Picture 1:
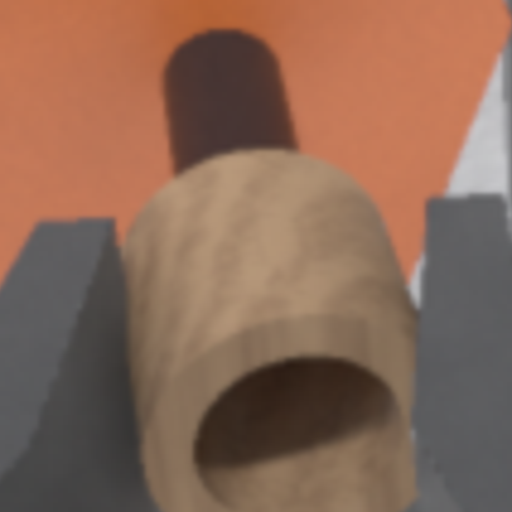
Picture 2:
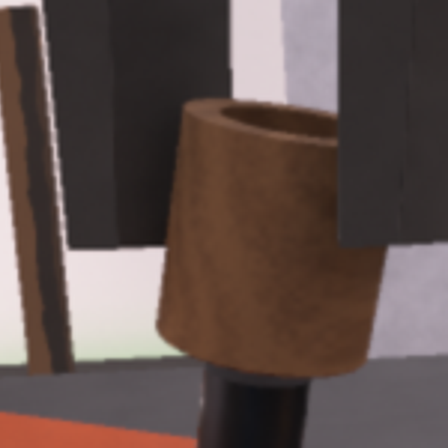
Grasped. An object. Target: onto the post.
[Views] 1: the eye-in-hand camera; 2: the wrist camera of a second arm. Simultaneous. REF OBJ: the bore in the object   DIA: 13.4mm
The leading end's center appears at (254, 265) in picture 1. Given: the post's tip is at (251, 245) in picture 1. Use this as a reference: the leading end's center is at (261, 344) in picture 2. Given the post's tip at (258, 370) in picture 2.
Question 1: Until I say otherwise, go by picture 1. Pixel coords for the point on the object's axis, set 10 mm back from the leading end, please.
(276, 348)
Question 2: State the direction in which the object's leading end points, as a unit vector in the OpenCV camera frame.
[-0.26, -0.49, 0.83]
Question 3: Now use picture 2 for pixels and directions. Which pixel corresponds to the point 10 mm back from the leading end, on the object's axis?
(278, 235)
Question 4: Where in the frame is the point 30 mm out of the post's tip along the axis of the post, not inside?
(298, 28)
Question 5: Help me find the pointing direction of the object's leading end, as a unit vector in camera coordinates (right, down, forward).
[-0.14, 0.90, 0.41]
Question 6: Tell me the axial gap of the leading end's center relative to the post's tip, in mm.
3
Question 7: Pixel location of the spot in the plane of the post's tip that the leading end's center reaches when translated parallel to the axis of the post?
(258, 370)
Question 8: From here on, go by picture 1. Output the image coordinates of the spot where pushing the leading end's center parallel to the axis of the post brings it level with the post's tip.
(251, 245)
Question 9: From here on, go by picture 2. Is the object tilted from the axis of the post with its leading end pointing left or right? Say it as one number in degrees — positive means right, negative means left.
-2
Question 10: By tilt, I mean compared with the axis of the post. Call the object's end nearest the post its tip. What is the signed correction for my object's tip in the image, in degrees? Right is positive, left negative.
2°
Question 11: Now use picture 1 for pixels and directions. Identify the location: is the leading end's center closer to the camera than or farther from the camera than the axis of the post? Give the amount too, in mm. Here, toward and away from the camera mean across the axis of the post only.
0 mm
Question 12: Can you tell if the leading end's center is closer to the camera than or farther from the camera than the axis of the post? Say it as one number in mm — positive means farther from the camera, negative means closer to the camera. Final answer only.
0
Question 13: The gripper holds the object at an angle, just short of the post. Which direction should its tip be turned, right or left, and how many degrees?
Right, 2 degrees
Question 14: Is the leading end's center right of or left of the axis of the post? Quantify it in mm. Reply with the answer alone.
0 mm
